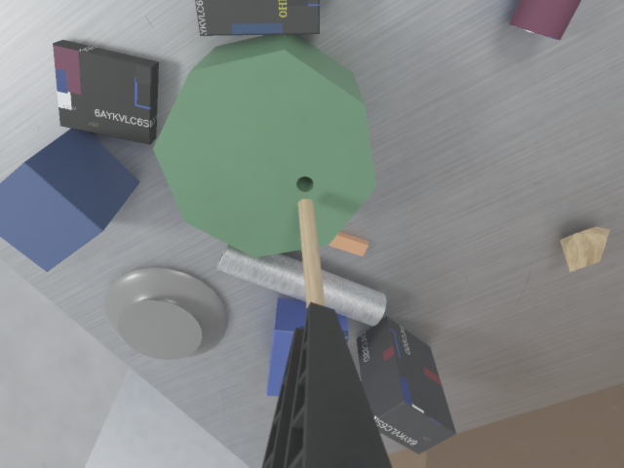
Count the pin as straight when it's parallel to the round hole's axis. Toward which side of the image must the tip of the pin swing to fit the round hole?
Right
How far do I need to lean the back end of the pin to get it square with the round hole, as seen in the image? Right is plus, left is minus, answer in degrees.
-6°
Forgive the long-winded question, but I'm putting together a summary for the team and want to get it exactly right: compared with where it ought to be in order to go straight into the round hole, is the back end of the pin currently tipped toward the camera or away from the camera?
Away
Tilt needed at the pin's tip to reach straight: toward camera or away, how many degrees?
Away, 21°
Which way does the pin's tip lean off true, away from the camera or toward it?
Toward
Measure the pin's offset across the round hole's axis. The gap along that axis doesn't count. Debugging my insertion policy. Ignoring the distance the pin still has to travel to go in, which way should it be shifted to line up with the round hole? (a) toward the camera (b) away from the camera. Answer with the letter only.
a
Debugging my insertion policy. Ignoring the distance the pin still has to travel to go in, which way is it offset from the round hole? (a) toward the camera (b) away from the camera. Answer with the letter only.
b
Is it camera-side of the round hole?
No.
